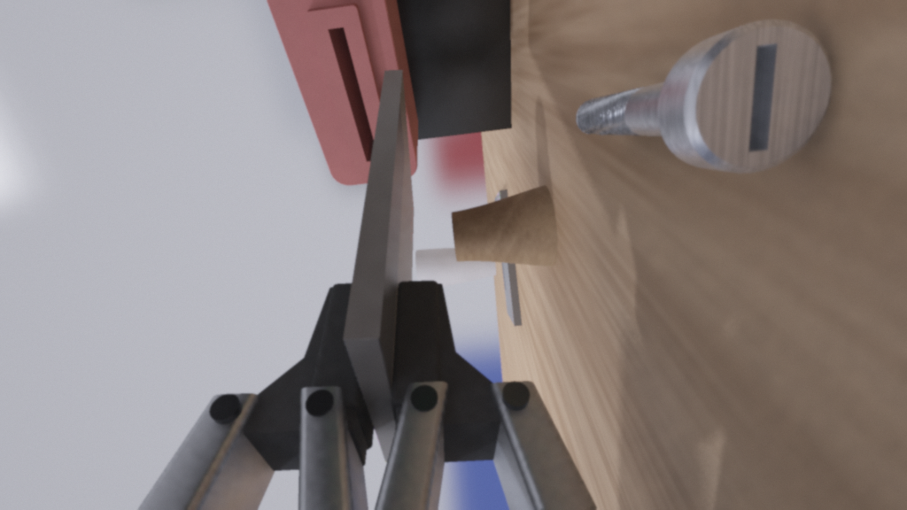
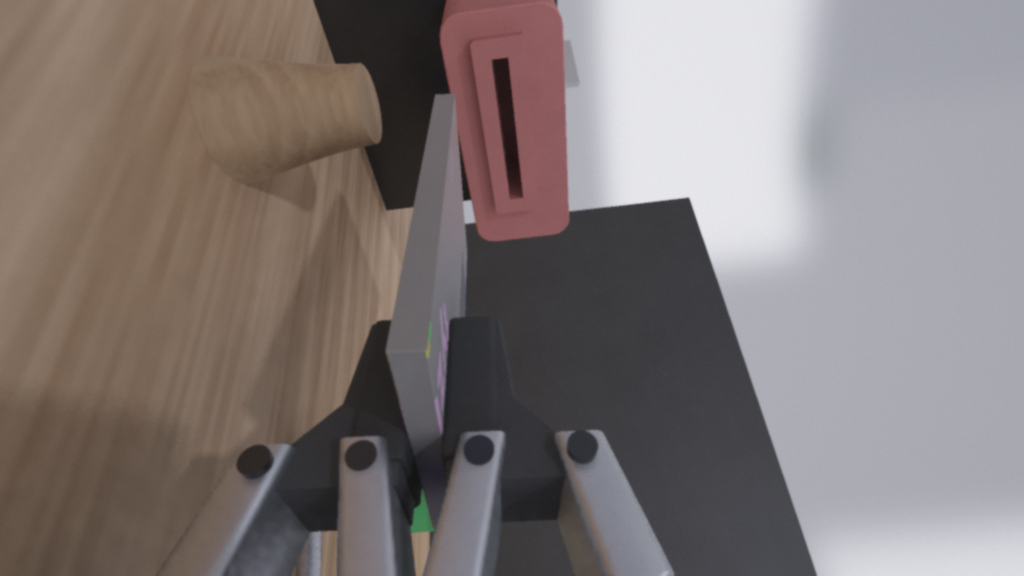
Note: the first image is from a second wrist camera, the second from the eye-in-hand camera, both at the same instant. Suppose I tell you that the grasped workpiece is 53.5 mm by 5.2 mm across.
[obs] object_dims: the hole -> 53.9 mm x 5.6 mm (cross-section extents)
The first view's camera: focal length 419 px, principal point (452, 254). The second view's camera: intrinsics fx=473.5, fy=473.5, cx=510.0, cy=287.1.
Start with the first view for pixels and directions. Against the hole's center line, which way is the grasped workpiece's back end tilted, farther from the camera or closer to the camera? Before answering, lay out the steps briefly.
Leading end at (401, 148)
50 mm back along its center line: (394, 255)
If it were straight, that would be at (393, 250)
The difference has a component of 4.9 px farther from the camera
At about 2.8 px/mm, that's 4.9 / 2.8 = 1.8 mm
Its back end leans asin(1.8 / 50) = 2° that way, so its leading end points closer to the camera
Answer: farther
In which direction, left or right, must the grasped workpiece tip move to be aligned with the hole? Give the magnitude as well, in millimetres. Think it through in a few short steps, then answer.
Leading end at (401, 148), hole at (356, 102)
Gap along the axis ≈ 33.7 mm
Pushed straight in, it lands at (404, 104)
Its miss has a component of 48.2 px right
Scale that way ≈ 2.59 px/mm
Offset = 48.2 / 2.59 = 18.6 mm
Answer: left, 18.6 mm
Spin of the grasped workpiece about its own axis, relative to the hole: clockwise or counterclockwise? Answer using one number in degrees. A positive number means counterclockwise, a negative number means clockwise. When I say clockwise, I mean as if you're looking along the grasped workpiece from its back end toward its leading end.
-6
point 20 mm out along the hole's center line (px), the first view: (349, 126)
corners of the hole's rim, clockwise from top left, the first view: (327, 29), (343, 27), (379, 160), (366, 161)
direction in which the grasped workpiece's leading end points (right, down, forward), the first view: [-0.05, -0.72, 0.69]
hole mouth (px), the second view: (509, 136)
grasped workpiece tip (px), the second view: (453, 182)
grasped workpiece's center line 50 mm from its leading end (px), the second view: (444, 289)
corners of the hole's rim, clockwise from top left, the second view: (491, 59), (508, 57), (523, 197), (509, 199)
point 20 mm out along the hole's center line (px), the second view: (511, 163)
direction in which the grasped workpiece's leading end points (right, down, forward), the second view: [-0.05, -0.66, 0.75]
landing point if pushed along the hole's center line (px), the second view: (456, 133)
